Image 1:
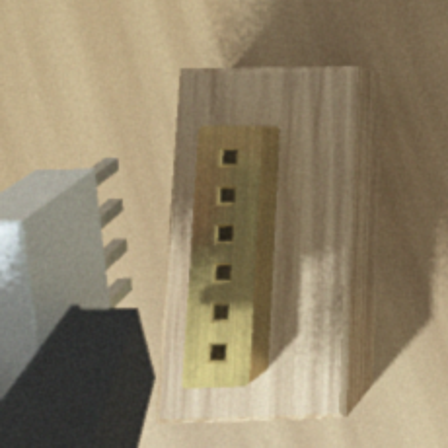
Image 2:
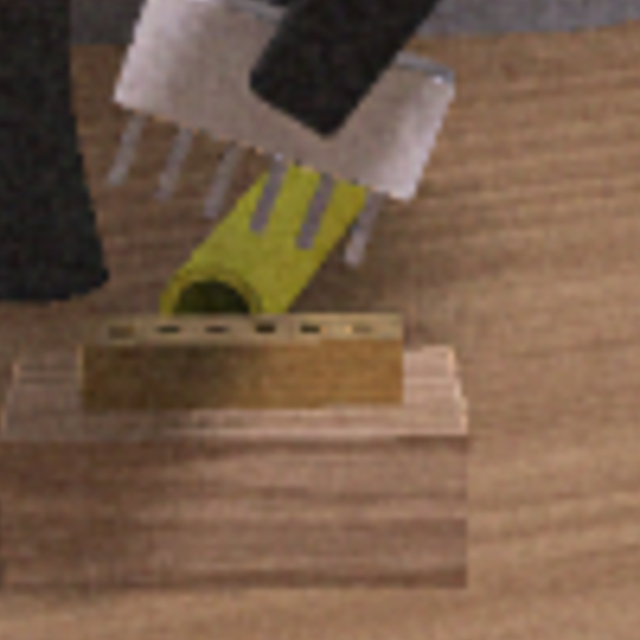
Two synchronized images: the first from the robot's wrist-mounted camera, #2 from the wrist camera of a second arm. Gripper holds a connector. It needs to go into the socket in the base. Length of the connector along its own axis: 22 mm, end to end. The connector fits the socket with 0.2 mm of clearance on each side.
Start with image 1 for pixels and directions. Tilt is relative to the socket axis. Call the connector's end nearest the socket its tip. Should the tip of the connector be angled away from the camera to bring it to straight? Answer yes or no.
yes
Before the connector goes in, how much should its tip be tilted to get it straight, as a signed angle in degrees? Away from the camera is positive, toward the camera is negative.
+7°
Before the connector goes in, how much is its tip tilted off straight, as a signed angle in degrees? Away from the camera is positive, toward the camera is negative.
-7°
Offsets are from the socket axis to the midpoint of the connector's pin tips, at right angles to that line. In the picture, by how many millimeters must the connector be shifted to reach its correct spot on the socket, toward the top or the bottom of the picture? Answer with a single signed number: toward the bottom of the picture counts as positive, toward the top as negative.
+2.3 mm
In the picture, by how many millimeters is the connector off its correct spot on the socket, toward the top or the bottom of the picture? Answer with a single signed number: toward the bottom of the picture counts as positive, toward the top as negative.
-2.3 mm
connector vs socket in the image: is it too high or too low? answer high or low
high
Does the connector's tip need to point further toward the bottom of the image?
Yes
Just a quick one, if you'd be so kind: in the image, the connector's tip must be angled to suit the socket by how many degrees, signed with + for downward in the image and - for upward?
+20°
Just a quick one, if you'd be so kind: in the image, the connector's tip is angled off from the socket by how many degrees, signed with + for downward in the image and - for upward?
-20°
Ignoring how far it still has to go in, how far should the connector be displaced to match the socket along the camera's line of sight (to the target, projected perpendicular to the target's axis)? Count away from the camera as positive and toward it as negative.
-6.2 mm
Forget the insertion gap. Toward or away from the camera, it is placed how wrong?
Too far away from the camera
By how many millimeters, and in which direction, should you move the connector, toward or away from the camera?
6.2 mm toward the camera
